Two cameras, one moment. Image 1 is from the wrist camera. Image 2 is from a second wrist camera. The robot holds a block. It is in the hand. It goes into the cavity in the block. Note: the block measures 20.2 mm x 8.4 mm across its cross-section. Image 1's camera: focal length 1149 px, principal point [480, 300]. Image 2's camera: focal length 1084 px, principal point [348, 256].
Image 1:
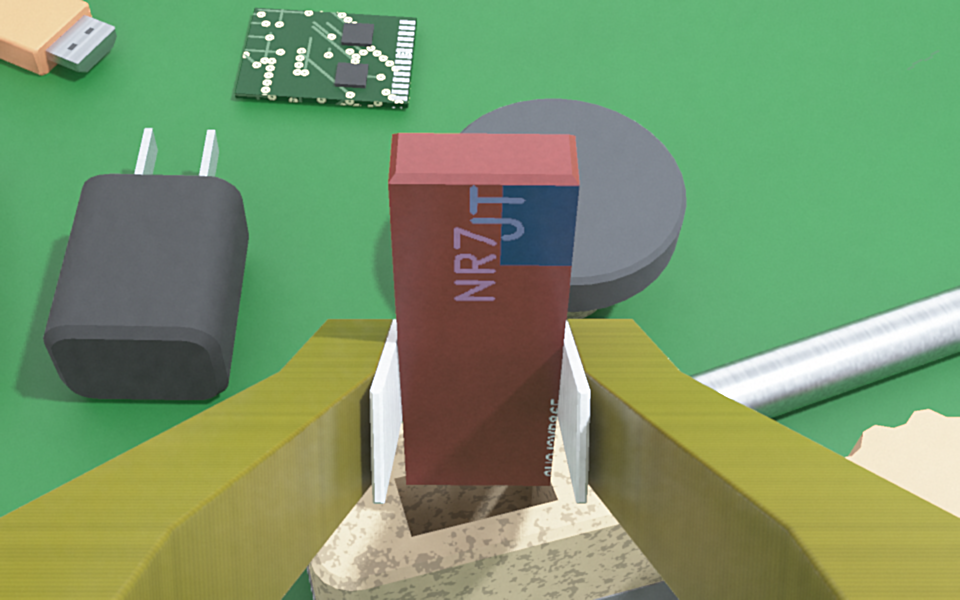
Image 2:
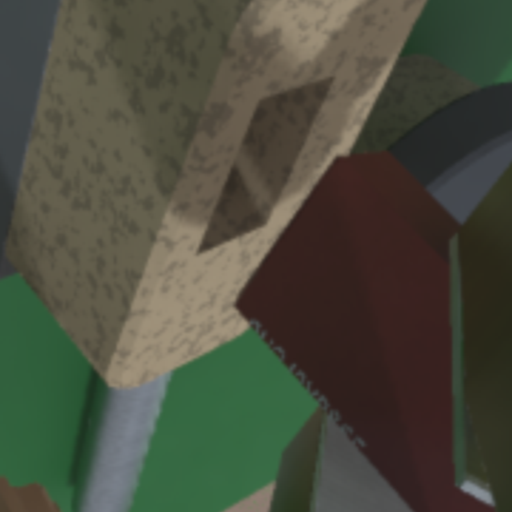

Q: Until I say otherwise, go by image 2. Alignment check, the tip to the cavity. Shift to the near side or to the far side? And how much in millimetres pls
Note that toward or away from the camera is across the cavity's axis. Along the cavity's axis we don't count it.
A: Far side, 0.8 mm

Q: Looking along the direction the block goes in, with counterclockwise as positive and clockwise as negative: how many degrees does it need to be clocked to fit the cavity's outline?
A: 17°

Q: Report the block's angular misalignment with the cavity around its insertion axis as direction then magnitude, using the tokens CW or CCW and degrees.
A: CW 17

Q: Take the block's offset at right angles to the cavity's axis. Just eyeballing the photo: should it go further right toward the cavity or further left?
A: It should go further right.
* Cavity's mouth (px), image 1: [475, 489]
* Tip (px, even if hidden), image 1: [478, 464]
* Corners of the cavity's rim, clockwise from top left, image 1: [393, 478], [535, 444], [558, 500], [411, 537]
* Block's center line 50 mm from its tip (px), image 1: [483, 201]
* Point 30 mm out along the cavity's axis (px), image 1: [477, 357]
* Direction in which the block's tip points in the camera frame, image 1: [-0.01, 0.69, 0.72]
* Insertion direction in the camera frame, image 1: [-0.01, 0.69, 0.72]
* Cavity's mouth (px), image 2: [263, 168]
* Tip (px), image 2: [304, 224]
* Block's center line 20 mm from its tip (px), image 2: [440, 369]
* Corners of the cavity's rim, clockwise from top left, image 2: [259, 99], [336, 75], [266, 225], [194, 256]
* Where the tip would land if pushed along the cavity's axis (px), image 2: [255, 171]
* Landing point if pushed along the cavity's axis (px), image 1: [477, 495]
